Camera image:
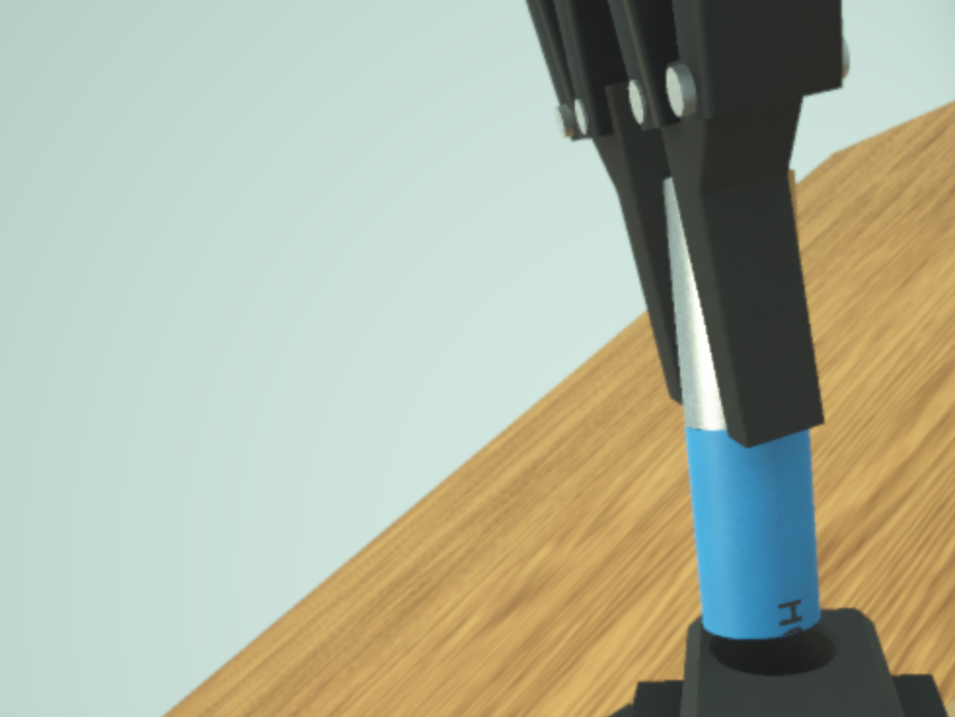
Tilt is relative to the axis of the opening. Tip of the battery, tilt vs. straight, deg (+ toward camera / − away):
6°
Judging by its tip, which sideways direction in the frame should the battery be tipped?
Left
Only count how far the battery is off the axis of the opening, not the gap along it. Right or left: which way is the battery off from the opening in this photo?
It's off to the left.
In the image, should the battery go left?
No
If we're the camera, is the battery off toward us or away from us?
away from us
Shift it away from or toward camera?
Toward
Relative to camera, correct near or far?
Near
